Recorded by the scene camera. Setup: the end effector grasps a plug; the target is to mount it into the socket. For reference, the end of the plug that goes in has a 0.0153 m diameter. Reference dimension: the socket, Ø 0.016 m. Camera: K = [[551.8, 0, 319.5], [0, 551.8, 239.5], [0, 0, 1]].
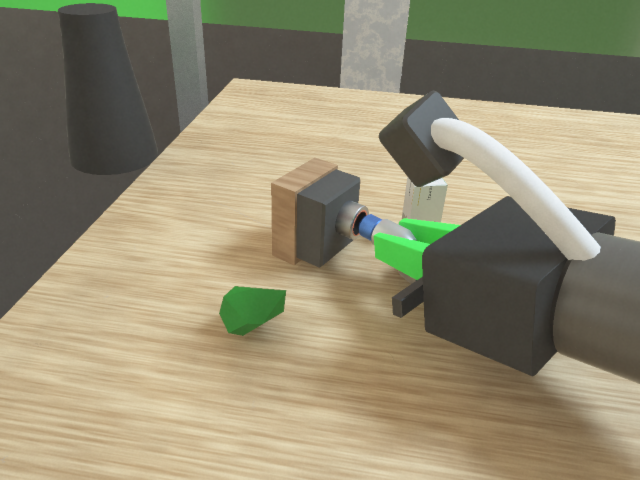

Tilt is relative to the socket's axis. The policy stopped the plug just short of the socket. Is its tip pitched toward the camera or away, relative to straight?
Its tip is pitched away from the camera.
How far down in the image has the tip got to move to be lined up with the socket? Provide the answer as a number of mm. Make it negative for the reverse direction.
0.6
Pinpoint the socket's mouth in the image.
[359, 223]
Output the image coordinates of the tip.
[364, 223]
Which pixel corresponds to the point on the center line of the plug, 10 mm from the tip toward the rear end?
[376, 230]
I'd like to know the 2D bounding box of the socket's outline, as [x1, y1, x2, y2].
[353, 211, 366, 234]
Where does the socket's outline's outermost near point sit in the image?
[354, 221]
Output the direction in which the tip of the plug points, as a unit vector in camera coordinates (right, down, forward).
[-0.70, -0.41, 0.58]
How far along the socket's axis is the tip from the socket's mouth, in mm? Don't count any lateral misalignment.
3.5 mm
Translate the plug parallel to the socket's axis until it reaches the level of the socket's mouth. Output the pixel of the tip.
[359, 222]
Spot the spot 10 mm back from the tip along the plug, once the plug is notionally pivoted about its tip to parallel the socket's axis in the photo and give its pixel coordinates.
[377, 229]
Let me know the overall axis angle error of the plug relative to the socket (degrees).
10 deg
